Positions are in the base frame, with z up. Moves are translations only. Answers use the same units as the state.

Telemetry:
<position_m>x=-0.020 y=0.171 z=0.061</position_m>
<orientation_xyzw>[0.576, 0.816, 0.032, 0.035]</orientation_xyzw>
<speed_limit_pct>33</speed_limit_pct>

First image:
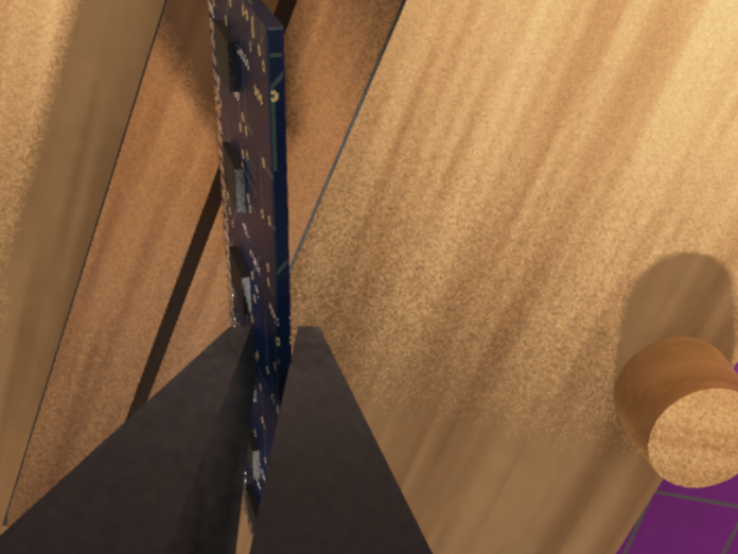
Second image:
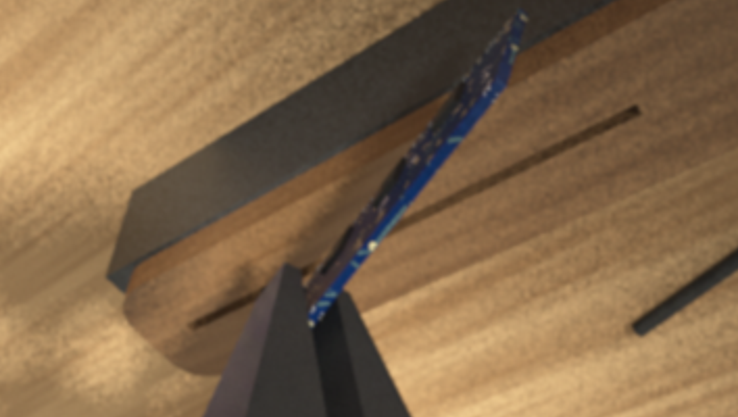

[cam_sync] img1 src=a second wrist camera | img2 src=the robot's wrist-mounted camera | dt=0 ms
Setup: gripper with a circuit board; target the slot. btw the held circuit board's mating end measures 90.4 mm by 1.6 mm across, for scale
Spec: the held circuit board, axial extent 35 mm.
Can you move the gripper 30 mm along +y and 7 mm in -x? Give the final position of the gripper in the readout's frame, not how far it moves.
x=-0.027 y=0.201 z=0.061
